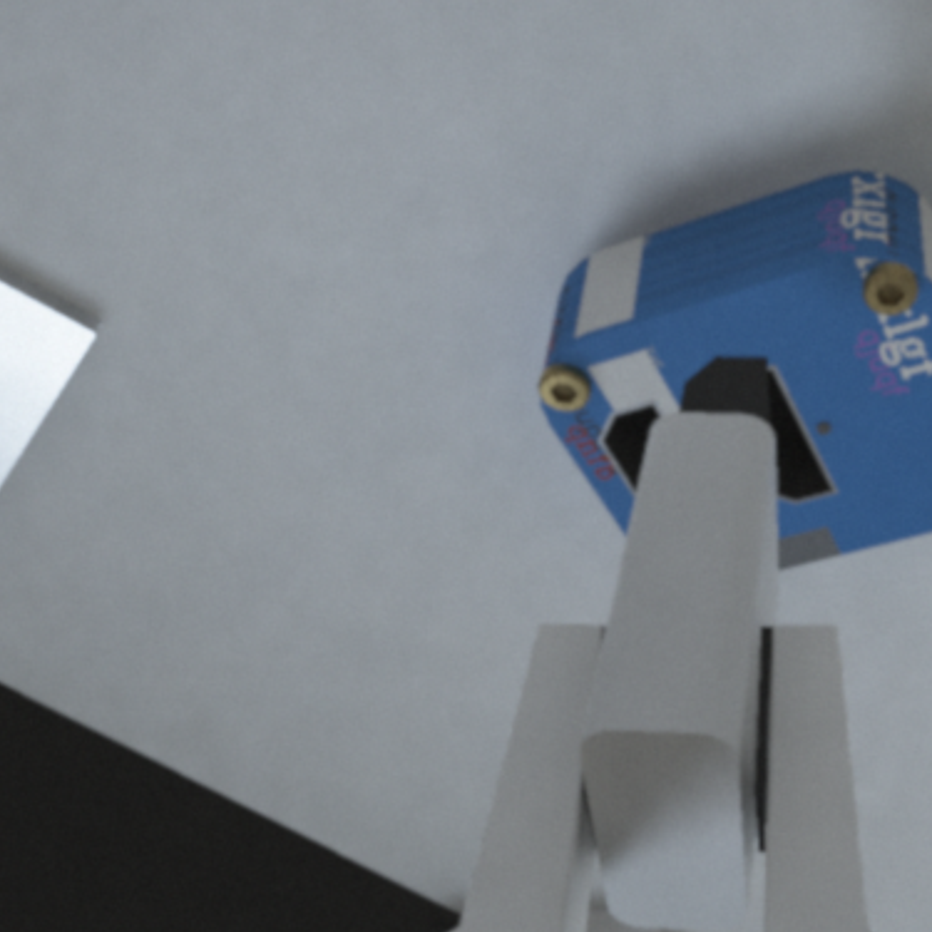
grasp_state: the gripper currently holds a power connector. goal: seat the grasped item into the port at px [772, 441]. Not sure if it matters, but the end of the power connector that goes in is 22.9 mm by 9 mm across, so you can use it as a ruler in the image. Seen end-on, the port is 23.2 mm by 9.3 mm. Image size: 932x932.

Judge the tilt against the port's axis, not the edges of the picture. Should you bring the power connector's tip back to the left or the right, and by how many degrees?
The left, 3°
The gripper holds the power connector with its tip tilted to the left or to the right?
The tip is tilted to the right.
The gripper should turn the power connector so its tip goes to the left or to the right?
So the tip goes to the left.
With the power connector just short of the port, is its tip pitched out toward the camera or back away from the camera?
Back away from the camera
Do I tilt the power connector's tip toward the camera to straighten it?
Yes.
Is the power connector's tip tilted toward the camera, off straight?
No.
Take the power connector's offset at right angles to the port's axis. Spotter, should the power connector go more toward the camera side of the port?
No
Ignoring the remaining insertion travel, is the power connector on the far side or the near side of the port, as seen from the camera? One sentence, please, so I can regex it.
It is on the near side.
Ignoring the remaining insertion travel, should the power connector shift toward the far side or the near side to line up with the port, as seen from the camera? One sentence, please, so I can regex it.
It should shift toward the far side.
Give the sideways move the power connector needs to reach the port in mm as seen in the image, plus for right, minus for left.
+5.2 mm
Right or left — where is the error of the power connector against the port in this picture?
Left
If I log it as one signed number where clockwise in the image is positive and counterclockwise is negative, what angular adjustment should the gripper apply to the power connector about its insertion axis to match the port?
-20°
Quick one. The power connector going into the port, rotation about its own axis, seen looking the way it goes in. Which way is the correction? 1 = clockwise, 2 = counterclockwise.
2
